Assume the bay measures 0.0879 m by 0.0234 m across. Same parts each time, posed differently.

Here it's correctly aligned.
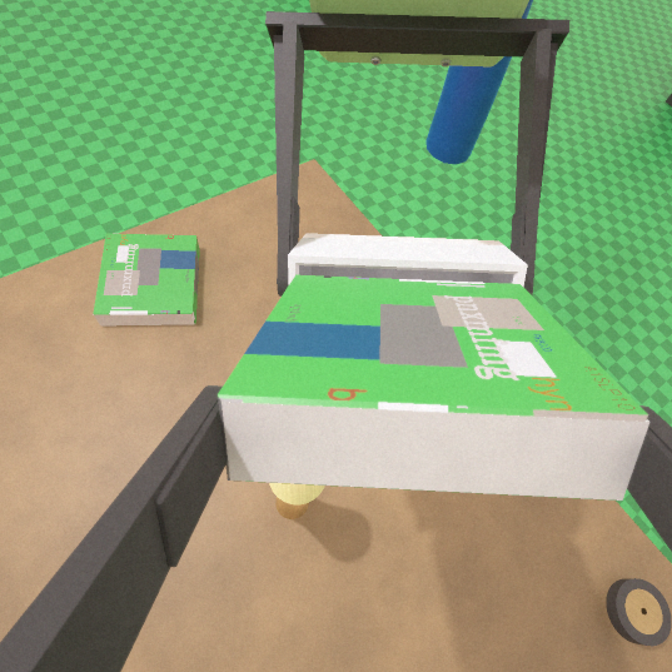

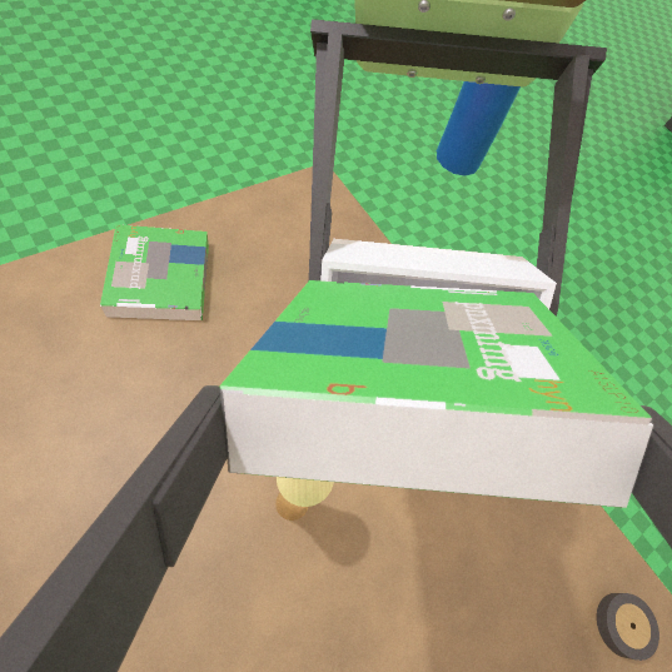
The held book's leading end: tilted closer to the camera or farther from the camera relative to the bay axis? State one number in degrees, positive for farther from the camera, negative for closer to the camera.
2
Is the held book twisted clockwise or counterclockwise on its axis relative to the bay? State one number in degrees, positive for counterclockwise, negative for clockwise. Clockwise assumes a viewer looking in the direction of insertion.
3
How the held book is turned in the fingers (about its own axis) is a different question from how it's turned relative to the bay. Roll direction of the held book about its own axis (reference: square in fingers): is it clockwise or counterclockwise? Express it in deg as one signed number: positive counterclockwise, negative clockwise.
0
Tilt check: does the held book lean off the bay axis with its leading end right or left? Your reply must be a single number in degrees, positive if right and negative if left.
3
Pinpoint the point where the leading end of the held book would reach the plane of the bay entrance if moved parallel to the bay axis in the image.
[415, 303]
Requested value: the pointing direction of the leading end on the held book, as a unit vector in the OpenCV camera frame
[0.10, -0.39, 0.92]
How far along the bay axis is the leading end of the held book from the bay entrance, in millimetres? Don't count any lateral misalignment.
11.7 mm

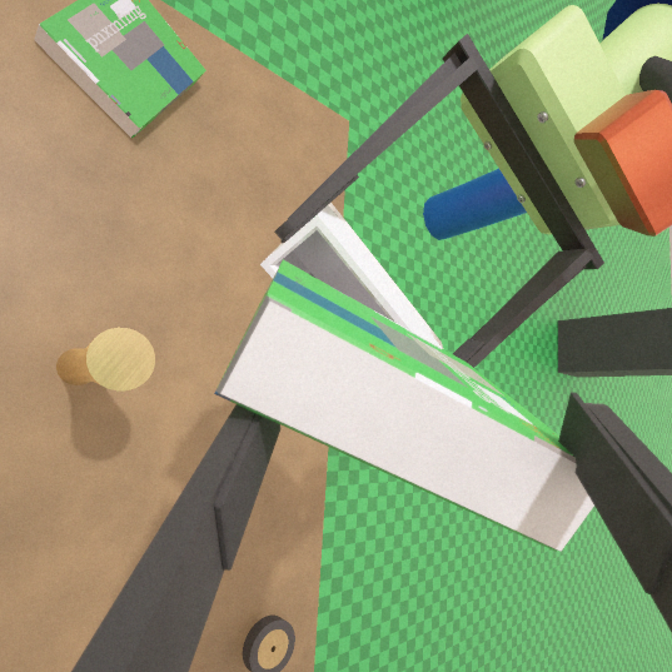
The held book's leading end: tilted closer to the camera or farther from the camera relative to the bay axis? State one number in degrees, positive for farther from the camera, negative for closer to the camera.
10
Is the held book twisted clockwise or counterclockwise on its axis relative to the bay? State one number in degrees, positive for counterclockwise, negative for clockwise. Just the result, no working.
21
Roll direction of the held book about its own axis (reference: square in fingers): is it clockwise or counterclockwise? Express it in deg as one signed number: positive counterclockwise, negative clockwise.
-28
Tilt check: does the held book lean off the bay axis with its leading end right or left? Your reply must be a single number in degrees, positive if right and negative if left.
-9
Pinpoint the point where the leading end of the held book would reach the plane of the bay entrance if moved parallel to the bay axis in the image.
[367, 322]
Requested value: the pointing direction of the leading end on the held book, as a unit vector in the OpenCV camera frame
[-0.13, -0.26, 0.96]
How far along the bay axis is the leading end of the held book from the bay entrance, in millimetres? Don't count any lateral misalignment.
16.4 mm

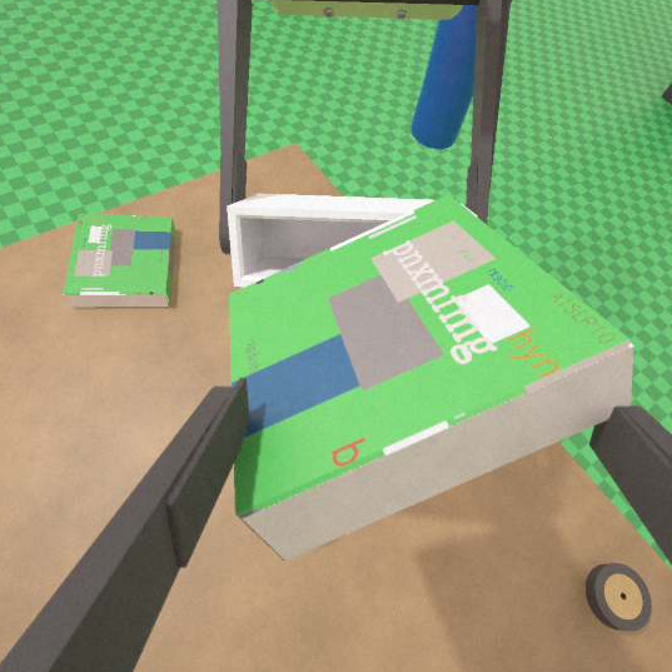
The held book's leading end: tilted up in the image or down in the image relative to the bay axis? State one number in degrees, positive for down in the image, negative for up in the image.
-12
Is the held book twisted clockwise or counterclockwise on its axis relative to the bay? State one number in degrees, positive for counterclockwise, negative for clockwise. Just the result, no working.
23
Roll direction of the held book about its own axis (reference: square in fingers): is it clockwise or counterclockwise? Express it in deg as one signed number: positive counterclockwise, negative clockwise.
21
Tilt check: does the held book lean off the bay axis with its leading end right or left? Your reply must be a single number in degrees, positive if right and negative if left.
-16
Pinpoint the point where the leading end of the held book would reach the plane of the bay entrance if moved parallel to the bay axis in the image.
[350, 260]
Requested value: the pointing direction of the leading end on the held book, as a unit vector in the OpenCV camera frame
[-0.24, -0.58, 0.78]
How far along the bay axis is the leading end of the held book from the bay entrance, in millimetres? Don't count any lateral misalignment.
Hard to tell when looking along the axis: probably 0 to 19 mm. A look from the side would settle it.

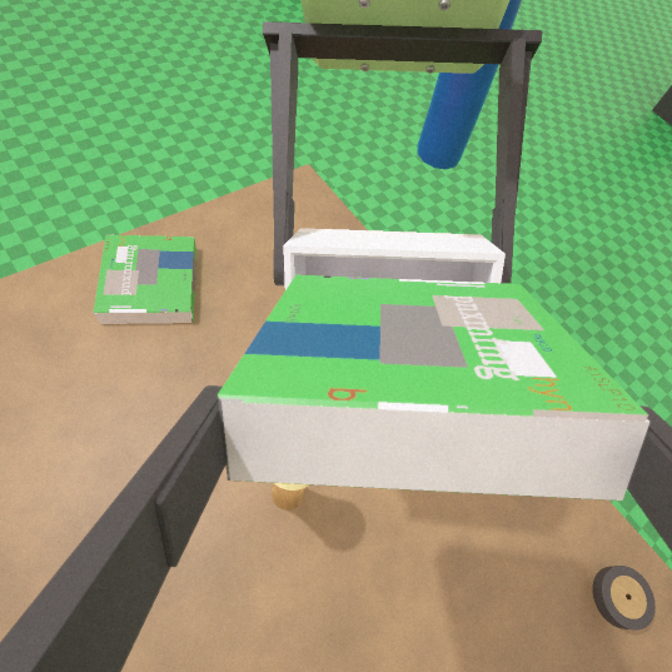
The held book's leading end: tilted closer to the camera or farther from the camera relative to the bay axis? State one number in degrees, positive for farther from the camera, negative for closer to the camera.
-1
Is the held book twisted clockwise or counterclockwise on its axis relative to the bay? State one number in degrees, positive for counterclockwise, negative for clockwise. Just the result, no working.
0
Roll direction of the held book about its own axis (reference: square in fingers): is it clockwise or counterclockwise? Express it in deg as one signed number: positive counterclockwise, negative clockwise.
0
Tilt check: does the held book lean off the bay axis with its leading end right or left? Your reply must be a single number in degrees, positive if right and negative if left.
1
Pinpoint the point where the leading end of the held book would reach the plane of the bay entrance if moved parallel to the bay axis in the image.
[401, 288]
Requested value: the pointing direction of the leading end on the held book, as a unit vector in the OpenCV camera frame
[0.04, -0.42, 0.91]
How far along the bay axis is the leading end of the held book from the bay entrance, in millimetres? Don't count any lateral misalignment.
26.0 mm

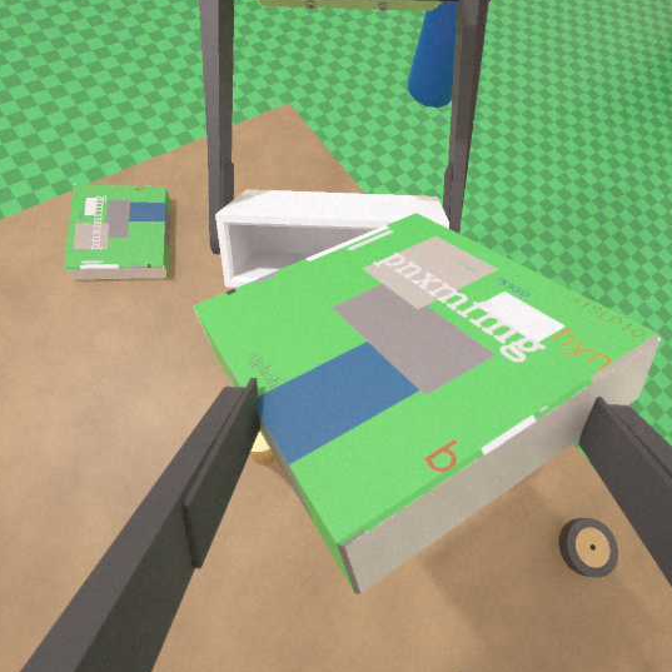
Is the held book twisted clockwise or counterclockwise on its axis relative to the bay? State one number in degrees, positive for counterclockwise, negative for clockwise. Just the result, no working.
12
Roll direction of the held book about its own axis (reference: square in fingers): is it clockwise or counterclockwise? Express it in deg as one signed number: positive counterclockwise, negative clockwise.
11
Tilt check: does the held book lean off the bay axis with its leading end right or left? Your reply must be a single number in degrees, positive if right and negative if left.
-33
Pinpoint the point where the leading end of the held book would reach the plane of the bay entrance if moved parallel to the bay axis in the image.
[329, 249]
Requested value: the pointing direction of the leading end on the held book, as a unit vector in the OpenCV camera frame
[-0.52, -0.51, 0.69]
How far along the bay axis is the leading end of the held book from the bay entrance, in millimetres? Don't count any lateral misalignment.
35.7 mm

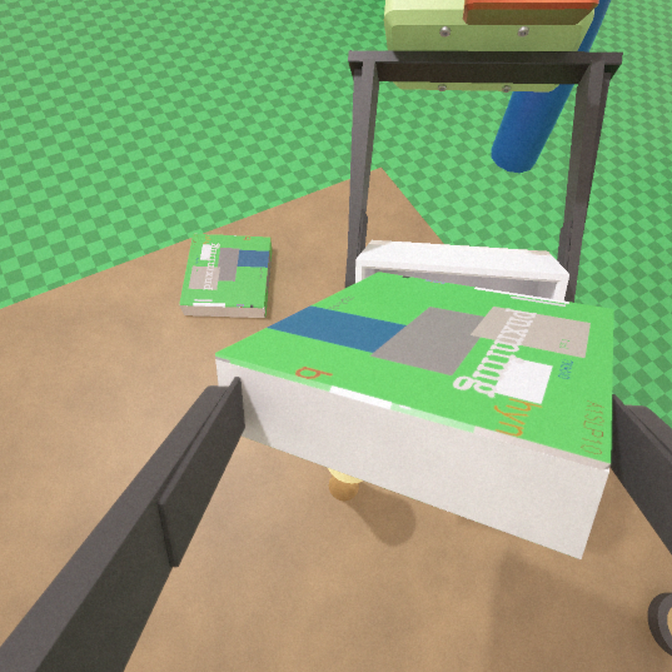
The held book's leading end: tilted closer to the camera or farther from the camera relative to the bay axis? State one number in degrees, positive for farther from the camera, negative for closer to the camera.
4
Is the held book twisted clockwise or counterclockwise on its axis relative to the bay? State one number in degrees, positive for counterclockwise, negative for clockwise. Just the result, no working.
0
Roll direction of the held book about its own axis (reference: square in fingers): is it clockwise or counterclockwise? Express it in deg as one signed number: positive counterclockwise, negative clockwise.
0
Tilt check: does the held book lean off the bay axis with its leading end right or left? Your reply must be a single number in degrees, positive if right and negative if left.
17
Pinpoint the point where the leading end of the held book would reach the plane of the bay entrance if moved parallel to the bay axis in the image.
[475, 286]
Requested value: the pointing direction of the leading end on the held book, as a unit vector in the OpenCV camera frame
[0.45, -0.36, 0.82]
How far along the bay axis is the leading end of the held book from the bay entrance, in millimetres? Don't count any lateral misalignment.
41.8 mm

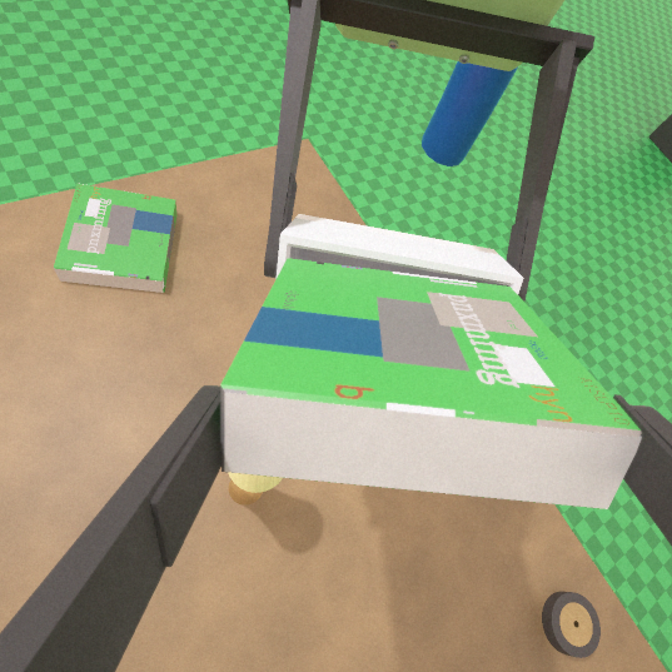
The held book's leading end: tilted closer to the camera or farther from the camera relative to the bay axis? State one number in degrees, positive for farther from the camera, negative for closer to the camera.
-1
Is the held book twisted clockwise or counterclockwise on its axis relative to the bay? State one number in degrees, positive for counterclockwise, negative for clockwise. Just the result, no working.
2
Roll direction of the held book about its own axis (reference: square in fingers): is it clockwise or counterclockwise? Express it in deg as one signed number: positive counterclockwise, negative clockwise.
-6
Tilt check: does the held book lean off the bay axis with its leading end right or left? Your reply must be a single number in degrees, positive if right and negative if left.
-1
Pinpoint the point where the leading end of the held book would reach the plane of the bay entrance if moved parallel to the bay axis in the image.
[395, 295]
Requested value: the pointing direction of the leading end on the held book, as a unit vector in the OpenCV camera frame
[-0.01, -0.45, 0.89]
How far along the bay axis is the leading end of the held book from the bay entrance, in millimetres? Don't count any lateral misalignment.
4.1 mm
